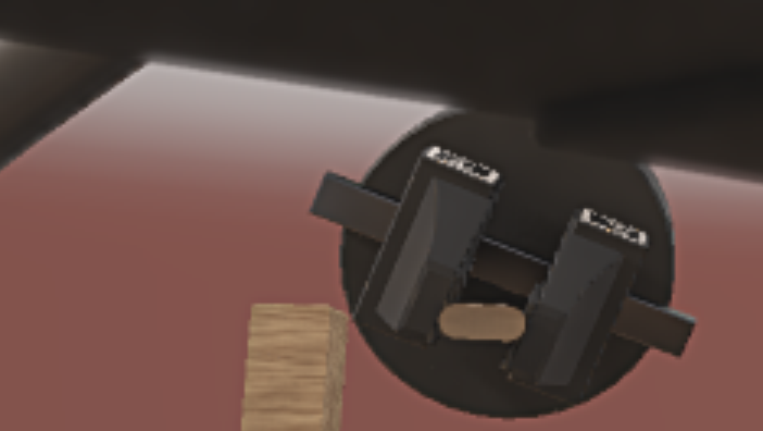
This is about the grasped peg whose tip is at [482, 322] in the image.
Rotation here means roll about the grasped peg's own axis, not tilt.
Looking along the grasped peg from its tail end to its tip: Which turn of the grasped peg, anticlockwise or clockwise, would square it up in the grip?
anticlockwise

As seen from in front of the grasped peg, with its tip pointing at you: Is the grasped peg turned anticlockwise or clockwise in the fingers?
anticlockwise
